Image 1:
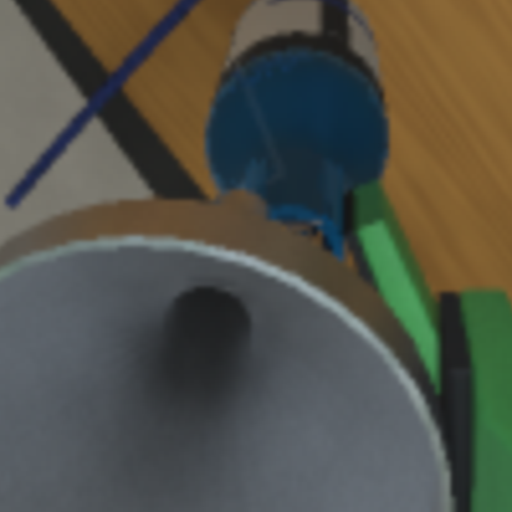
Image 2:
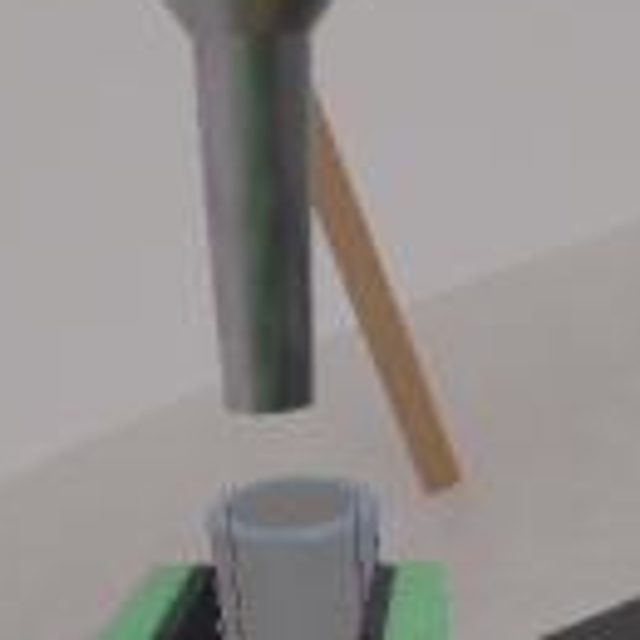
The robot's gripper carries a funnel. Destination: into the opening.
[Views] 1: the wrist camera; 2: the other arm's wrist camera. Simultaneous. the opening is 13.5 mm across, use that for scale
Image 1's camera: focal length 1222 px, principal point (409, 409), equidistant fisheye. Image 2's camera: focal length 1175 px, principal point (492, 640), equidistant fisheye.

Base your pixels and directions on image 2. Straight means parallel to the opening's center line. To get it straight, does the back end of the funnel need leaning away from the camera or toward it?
Toward the camera

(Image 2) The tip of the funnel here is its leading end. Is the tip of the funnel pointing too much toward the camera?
Yes

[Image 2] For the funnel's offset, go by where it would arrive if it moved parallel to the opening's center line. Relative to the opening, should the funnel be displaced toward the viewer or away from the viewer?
Toward the viewer

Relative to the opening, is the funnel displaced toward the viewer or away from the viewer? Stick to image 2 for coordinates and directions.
Away from the viewer

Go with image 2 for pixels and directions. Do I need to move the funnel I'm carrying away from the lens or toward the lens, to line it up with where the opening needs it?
I need to move it toward the lens.

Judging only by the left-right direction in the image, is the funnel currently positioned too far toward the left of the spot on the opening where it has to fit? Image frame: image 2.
Yes

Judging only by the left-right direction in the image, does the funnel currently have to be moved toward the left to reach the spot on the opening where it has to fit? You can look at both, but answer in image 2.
No

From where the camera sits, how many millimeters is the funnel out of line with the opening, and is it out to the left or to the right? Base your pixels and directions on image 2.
1.5 mm, to the left
